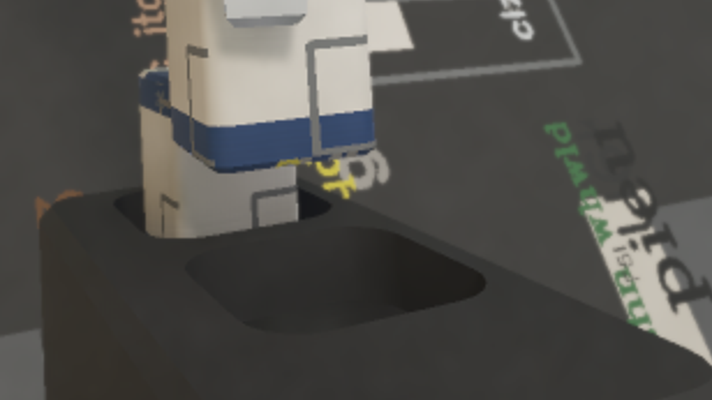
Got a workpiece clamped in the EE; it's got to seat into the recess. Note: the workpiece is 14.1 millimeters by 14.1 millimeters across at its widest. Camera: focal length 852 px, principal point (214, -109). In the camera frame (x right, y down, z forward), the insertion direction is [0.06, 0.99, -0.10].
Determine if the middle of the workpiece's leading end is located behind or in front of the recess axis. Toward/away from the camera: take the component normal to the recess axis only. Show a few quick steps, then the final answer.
Tip at (269, 148), recess at (327, 271)
Gap along the axis ≈ 10.6 mm
Pushed straight in, it lands at (277, 278)
Its miss has a component of 6.0 px toward the viewer
Scale that way ≈ 4.19 px/mm
Offset = 6.0 / 4.19 = 1.4 mm
Answer: In front
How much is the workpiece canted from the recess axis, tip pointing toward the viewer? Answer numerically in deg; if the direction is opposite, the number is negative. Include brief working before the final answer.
If it were straight, the workpiece would be seen about 79° from end-on
It's seen about 78° from end-on
Its rear end leans 79 - 78 = 1° toward the viewer, so its tip points away from the viewer
Answer: -1
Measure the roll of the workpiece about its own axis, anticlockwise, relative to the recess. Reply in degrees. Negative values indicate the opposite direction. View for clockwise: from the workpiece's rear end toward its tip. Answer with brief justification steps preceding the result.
Across its tip, its midline runs from (196, 158) to (339, 140)
Matched to the recess, that would run from (197, 159) to (336, 139)
So it's rolled about 4° clockwise
Answer: -4
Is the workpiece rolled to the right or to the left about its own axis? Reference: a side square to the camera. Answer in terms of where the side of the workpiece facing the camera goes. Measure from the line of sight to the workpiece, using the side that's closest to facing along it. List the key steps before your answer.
Across its tip, its midline runs from (196, 158) to (339, 140)
Square to the camera, that would run from (193, 152) to (346, 145)
So it's rolled about 20° to the right
Answer: Right
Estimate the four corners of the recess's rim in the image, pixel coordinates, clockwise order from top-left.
(169, 257), (370, 220), (515, 288), (265, 345)
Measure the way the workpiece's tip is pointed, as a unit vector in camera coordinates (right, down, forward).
[0.06, 0.99, -0.09]
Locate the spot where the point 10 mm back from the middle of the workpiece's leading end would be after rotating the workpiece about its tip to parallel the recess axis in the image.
(262, 29)
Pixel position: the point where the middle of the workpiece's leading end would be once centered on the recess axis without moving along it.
(319, 143)
